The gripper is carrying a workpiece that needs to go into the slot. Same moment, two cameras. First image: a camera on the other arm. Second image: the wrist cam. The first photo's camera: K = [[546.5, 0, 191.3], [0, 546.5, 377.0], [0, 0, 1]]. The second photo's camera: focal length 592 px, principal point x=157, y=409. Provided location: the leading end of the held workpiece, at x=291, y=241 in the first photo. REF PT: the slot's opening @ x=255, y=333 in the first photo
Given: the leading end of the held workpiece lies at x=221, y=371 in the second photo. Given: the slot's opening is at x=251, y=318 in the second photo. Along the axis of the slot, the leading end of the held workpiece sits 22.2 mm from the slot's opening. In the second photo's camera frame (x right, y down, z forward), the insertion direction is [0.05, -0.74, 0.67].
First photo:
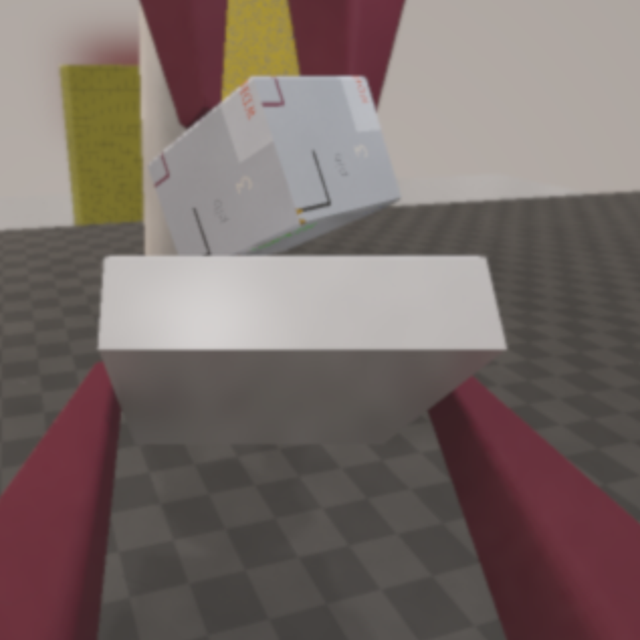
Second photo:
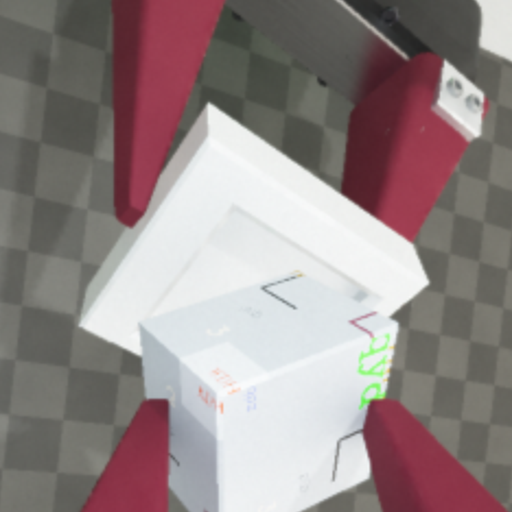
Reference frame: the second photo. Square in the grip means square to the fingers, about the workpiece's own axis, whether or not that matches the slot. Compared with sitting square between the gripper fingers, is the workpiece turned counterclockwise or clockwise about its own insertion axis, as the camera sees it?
Counterclockwise
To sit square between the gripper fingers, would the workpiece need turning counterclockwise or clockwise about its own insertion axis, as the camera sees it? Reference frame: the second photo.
Clockwise
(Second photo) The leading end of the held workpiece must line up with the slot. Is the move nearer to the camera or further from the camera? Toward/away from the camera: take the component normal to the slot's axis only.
further
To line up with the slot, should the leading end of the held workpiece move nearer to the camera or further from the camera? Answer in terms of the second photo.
further
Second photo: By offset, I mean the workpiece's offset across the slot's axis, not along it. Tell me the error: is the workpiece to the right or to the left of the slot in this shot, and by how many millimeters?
To the left, 6.9 millimeters
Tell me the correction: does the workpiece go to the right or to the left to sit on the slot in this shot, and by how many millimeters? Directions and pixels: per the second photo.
To the right, 6.9 millimeters
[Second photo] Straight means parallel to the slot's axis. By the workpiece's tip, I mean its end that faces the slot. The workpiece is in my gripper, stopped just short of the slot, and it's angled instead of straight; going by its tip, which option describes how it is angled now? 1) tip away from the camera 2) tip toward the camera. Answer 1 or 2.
1
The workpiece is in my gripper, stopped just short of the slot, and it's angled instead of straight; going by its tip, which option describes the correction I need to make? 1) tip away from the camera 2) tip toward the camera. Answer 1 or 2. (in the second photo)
2
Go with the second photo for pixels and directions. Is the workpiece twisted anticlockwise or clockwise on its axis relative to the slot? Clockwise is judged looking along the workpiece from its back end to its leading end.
anticlockwise
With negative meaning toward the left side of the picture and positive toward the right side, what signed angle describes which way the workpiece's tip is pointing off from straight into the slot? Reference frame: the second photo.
-32°
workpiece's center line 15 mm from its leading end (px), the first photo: x=269, y=172
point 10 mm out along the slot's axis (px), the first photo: x=253, y=289
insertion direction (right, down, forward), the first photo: [0.00, 0.93, -0.37]
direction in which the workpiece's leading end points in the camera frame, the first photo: [0.33, 0.94, 0.10]
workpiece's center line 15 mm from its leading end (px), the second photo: x=266, y=409
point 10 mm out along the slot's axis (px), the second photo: x=253, y=347
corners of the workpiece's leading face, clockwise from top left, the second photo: x=140, y=322, x=292, y=273, x=283, y=408, x=154, y=461
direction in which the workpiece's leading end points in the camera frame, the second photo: [-0.47, -0.51, 0.73]
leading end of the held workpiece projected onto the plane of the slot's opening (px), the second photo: x=219, y=302
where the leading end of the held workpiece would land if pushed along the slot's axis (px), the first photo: x=298, y=334
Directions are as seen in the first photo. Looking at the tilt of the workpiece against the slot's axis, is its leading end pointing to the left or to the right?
right
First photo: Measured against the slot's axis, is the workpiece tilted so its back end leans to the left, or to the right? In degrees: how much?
15 deg left
